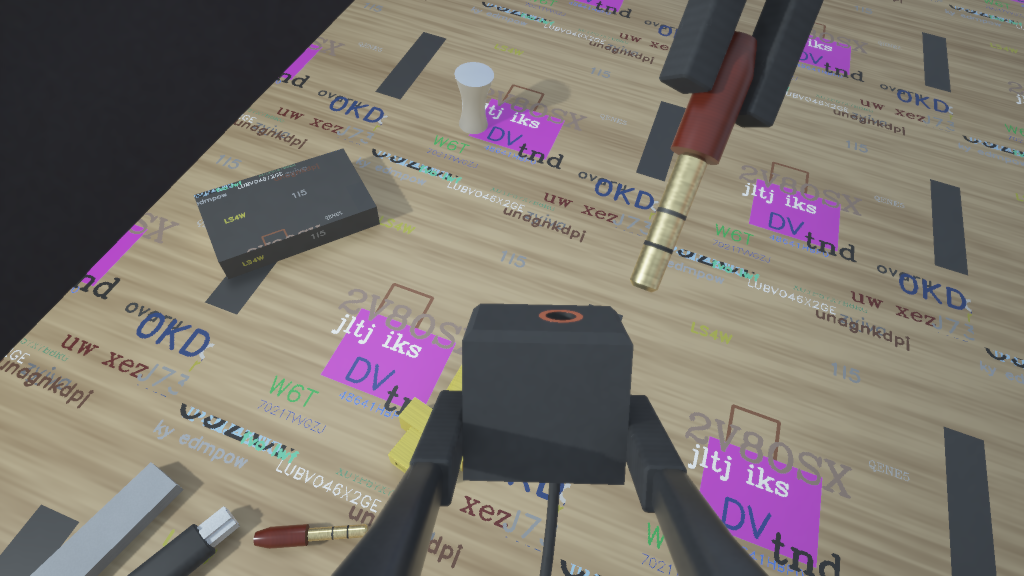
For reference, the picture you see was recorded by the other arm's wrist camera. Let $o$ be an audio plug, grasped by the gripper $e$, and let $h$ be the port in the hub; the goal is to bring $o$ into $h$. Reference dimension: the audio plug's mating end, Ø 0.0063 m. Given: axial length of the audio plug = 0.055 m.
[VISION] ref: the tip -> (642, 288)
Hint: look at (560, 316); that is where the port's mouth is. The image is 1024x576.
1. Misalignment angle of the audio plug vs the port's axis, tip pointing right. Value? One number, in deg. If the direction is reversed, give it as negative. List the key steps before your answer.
Tip at (642, 288)
50 mm back along its center line: (730, 63)
If it were straight, that would be at (658, 40)
The difference has a component of 79.9 px right
At about 5.14 px/mm, that's 79.9 / 5.14 = 15.5 mm
Its rear end leans asin(15.5 / 50) = 18° that way, so its tip points left
So: -18
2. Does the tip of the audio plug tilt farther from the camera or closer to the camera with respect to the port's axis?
Closer
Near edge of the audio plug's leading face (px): (643, 289)
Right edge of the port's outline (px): (576, 316)
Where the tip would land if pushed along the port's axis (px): (639, 320)
